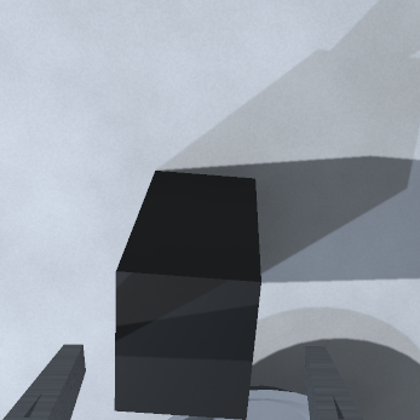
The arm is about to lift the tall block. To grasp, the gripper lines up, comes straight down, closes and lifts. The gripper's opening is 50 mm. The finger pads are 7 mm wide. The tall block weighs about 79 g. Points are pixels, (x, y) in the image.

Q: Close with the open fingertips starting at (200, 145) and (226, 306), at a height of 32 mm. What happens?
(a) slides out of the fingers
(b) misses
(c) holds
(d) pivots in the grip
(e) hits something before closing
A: e
